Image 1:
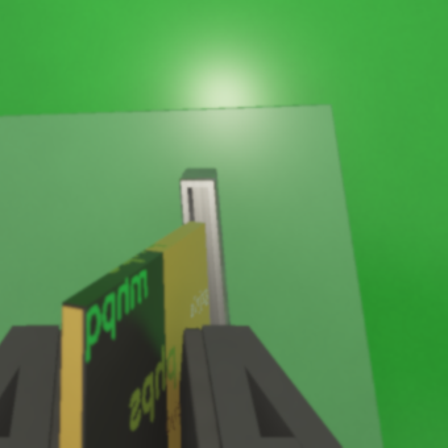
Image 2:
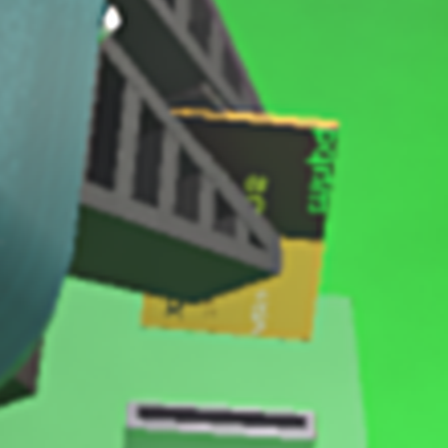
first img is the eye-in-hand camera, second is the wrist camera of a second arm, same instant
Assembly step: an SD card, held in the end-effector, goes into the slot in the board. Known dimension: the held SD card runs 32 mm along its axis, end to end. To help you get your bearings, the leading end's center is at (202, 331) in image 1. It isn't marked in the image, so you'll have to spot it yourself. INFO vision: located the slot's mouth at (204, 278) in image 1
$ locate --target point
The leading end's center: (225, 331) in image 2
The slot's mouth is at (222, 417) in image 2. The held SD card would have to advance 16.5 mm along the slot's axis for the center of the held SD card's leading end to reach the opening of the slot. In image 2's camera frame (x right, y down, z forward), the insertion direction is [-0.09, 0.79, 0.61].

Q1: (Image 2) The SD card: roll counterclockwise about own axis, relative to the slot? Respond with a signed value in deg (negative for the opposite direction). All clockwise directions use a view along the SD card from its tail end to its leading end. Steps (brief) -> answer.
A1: Across its leading end, its midline runs from (140, 324) to (310, 339)
Matched to the slot, that would run from (140, 325) to (310, 337)
So it's rolled about 2° clockwise
So: -2

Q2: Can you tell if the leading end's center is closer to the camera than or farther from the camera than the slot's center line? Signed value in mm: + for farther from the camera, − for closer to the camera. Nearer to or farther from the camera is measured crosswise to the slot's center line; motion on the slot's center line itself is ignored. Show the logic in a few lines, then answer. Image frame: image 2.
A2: Image 2: leading end at (225, 331), slot at (222, 417)
Image 1: leading end at (202, 331), slot at (204, 278)
Let g be the gap along the axis, d the offset away from image 2's camera, and s the offset to the right in image 2
s ≈ -1.1 mm
In image 2 it looks 11.9 mm out along the axis: 0.74 g + 0.68 d = 11.9
In image 1 it looks 0.5 mm across the axis (right is positive): -0.99 d - 0.11 s = 0.5
Solving: g = 16.4 mm, d = -0.4 mm
So: -0.4

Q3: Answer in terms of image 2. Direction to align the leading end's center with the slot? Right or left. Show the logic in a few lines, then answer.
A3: Leading end at (225, 331), slot at (222, 417)
Gap along the axis ≈ 16.5 mm
Pushed straight in, it lands at (214, 418)
Its miss has a component of 7.3 px left
Scale that way ≈ 6.88 px/mm
Offset = 7.3 / 6.88 = 1.1 mm
So: Right

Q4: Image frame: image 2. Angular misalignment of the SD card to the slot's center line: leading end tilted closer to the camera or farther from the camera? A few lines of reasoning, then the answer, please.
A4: If it were straight, the SD card would be seen about 50° from end-on
It's seen about 64° from end-on
Its tail end leans 64 - 50 = 14° farther from the camera, so its leading end points closer to the camera
So: Closer

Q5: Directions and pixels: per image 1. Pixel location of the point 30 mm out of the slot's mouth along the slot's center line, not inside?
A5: (193, 374)

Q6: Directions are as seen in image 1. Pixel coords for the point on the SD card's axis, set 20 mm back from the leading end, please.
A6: (137, 416)

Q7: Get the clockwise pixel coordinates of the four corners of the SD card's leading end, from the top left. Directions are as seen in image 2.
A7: (140, 321), (310, 335), (311, 342), (139, 327)

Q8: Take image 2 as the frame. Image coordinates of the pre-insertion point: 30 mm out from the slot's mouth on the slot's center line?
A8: (243, 255)

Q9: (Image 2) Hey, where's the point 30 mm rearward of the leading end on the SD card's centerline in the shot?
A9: (247, 131)

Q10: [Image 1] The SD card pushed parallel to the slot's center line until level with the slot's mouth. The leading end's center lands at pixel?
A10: (206, 286)

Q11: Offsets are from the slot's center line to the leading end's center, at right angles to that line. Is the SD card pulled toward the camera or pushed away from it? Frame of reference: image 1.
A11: pushed

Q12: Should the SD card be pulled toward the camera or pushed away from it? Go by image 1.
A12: pulled

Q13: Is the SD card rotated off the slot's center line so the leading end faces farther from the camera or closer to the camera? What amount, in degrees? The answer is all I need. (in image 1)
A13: Closer, 2°

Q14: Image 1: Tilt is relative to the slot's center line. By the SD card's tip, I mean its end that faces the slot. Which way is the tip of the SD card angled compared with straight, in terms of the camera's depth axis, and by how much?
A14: Toward the camera, 2°
